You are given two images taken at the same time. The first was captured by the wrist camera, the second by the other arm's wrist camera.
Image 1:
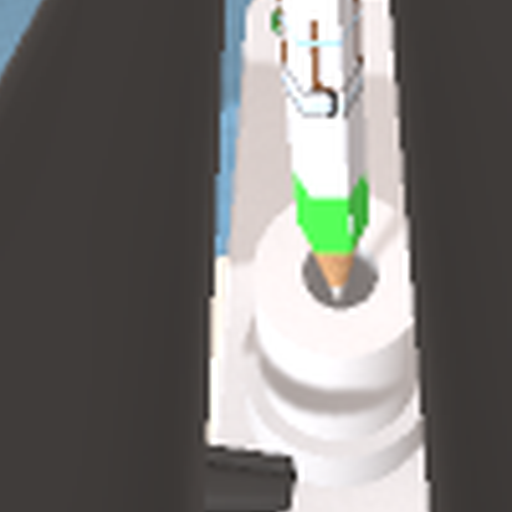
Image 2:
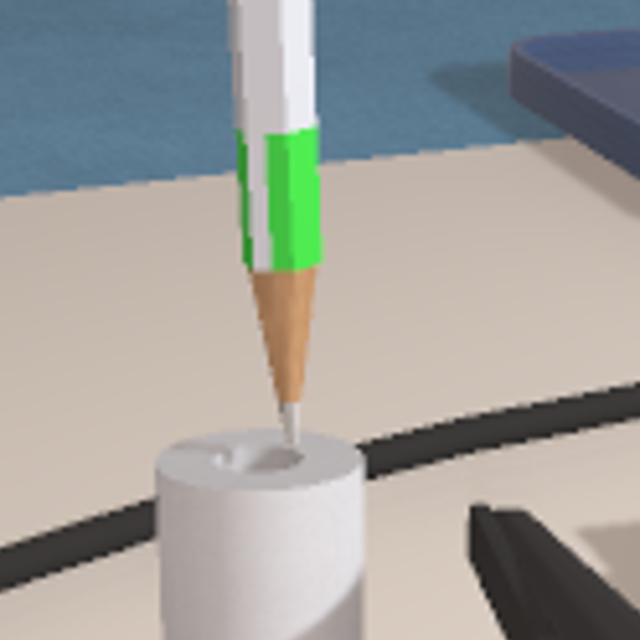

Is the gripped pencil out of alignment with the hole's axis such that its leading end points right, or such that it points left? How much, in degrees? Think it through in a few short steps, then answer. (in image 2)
Leading end at (291, 444)
30 mm back along its center line: (274, 112)
If it were straight, that would be at (285, 109)
The difference has a component of 10.6 px left
At about 11.77 px/mm, that's 10.6 / 11.77 = 0.9 mm
Its back end leans asin(0.9 / 30) = 2° that way, so its leading end points right
Answer: right, 2°
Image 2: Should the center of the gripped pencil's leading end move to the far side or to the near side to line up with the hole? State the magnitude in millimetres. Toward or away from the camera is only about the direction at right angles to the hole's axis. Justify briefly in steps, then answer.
Image 2: leading end at (291, 444), hole at (258, 458)
Image 1: leading end at (338, 295), hole at (340, 272)
Let g be the gap along the axis, d the offset away from image 2's camera, and s the offset to the right in image 2
s ≈ 3.0 mm
In image 2 it looks 1.2 mm out along the axis: 0.95 g + 0.3 d = 1.2
In image 1 it looks -0.2 mm across the axis (right is positive): 0.97 d - 0.25 s = -0.2
Solving: g = 1.1 mm, d = 0.6 mm
Answer: near side, 0.6 mm
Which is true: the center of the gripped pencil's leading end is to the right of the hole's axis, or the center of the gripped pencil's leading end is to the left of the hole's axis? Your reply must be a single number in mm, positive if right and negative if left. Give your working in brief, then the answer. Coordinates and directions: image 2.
Leading end at (291, 444), hole at (258, 458)
Gap along the axis ≈ 1.1 mm
Pushed straight in, it lands at (291, 456)
Its miss has a component of 33.3 px right
Scale that way ≈ 11.11 px/mm
Offset = 33.3 / 11.11 = 3.0 mm
Answer: 3.0
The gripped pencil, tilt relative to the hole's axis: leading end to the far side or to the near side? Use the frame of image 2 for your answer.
far side
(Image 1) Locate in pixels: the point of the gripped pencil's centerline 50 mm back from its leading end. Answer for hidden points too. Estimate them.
(322, 57)
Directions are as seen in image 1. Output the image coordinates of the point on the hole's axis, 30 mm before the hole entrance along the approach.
(341, 149)
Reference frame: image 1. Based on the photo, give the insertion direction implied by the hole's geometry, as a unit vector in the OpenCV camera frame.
[0.00, 0.60, 0.80]
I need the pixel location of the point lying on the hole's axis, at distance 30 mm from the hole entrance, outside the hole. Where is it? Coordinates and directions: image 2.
(250, 125)
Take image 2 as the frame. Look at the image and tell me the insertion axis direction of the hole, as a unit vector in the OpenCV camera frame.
[0.05, 0.95, 0.30]
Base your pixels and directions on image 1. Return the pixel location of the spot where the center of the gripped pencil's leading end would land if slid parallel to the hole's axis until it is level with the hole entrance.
(338, 299)
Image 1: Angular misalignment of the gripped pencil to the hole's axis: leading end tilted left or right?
right
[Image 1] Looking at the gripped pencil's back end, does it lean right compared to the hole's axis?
no
